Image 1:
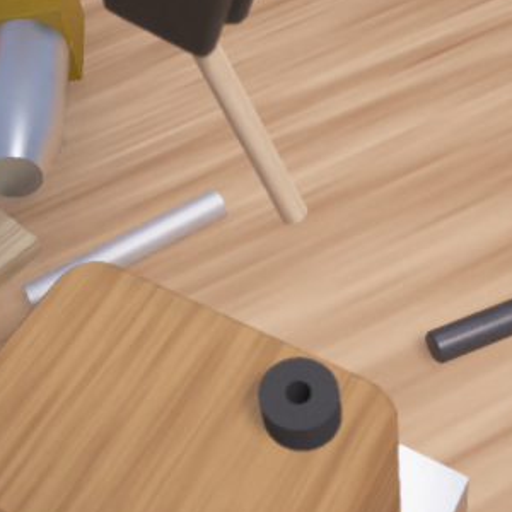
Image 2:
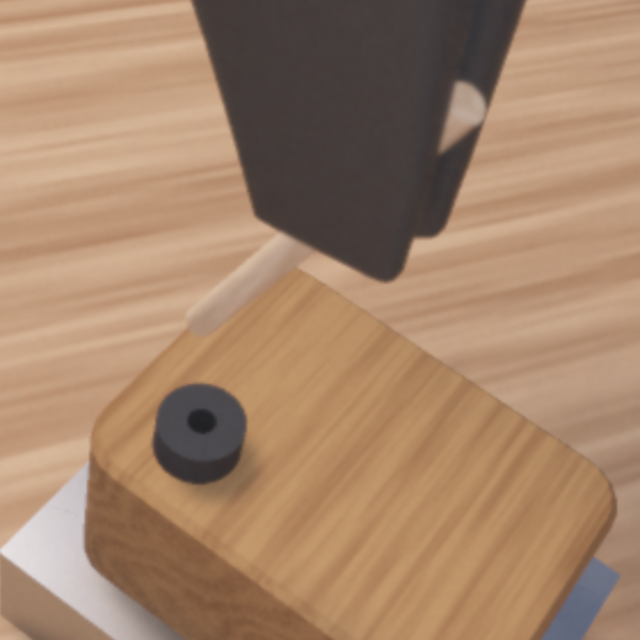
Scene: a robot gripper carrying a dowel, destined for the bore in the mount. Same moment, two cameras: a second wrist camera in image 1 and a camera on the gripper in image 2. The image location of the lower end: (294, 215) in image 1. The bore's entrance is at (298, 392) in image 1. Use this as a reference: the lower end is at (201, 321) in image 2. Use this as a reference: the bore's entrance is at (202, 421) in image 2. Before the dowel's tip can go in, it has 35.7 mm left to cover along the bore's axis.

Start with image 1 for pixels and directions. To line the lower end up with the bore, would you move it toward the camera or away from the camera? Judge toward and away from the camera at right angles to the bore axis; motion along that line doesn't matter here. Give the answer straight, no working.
toward

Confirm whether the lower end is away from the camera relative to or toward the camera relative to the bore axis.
away

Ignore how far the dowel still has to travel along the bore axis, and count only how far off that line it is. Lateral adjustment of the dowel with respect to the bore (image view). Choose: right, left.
Left

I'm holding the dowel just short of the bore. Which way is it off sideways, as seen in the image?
Right.

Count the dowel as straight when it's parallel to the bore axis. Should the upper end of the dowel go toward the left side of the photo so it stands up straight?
No

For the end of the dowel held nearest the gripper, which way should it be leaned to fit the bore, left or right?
right

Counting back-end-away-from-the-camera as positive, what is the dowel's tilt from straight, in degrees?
16 degrees

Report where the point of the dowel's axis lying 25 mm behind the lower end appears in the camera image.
(222, 81)

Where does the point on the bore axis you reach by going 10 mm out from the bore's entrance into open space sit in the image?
(293, 359)

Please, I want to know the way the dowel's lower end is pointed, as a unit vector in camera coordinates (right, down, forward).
[0.45, 0.80, 0.39]

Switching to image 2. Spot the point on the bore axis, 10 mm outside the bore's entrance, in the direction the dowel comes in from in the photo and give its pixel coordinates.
(209, 384)

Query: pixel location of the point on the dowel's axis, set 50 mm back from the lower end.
(402, 155)

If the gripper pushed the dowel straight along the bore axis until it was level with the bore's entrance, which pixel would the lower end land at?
(175, 465)

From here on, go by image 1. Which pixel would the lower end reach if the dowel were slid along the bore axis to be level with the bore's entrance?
(313, 348)

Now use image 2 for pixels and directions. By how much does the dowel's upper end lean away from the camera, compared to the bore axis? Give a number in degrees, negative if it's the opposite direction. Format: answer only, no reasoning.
-13

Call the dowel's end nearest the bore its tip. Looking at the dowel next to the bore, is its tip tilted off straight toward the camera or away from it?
Its tip is tilted off away from the camera.
